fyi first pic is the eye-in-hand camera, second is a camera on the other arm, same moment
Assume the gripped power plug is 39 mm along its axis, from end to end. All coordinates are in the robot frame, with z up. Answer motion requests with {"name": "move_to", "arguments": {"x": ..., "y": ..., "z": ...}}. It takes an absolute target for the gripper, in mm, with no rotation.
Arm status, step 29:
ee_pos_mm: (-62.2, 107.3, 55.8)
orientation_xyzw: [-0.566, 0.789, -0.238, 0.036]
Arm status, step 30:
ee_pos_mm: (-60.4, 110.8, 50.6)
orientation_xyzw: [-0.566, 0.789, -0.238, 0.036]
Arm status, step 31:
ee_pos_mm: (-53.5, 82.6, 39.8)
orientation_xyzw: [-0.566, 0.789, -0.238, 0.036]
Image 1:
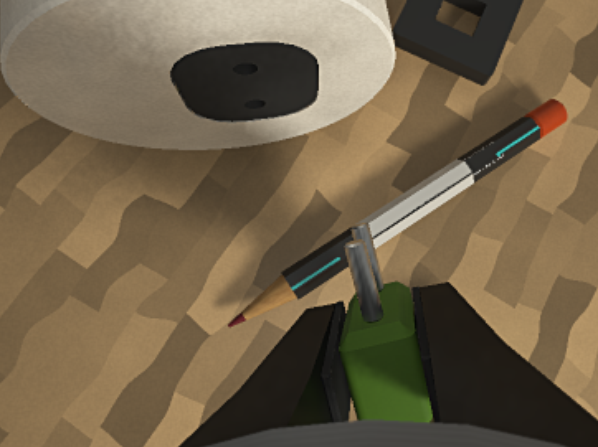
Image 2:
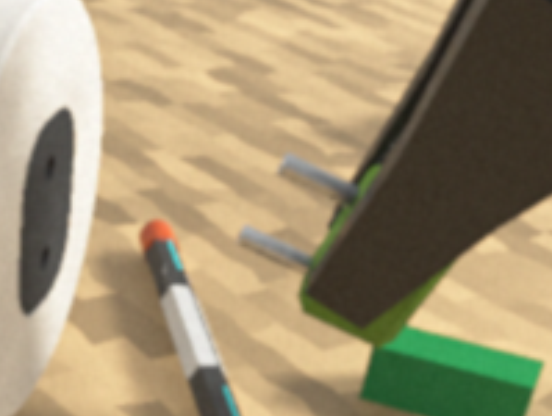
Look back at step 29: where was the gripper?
(-62.2, 107.3, 55.8)
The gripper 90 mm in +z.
{"name": "move_to", "arguments": {"x": -53.5, "y": 82.6, "z": 129.8}}
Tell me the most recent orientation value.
[-0.566, 0.789, -0.238, 0.036]
